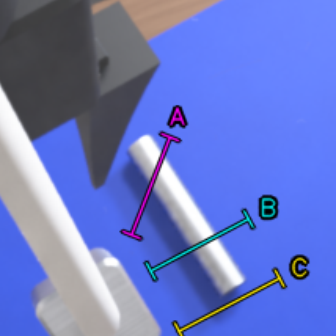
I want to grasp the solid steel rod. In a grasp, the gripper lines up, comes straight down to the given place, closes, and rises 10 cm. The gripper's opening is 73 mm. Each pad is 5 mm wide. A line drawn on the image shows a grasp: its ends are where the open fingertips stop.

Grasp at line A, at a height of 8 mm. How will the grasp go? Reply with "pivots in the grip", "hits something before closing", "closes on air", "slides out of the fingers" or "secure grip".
pivots in the grip
